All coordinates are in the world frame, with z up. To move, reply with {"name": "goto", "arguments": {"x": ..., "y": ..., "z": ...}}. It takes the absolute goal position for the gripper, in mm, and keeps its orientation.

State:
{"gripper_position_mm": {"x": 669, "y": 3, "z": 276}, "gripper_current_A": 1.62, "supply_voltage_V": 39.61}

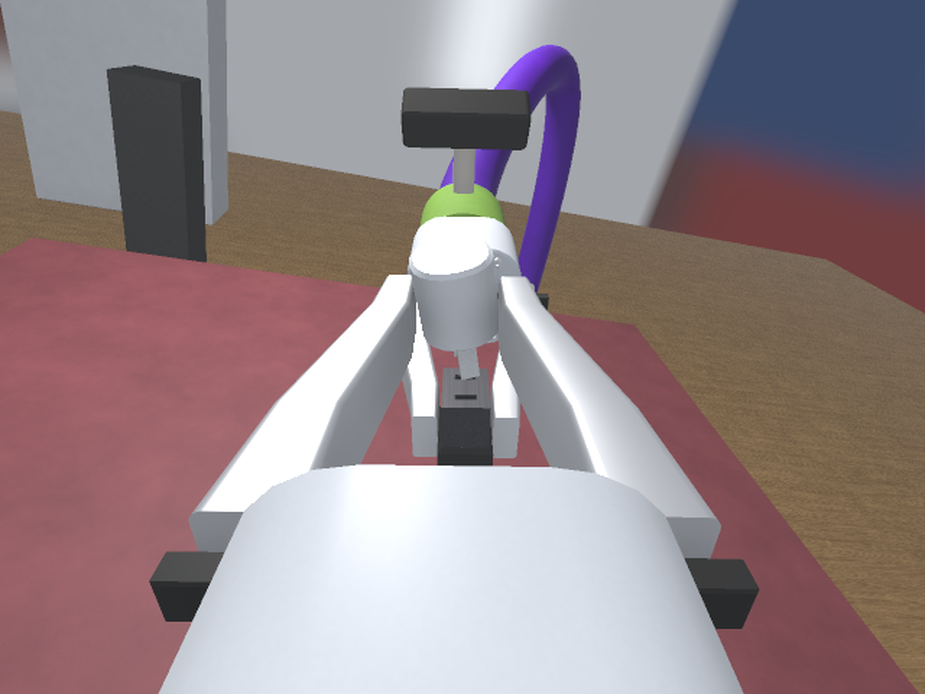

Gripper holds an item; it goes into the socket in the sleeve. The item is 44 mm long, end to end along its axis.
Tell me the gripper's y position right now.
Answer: 3
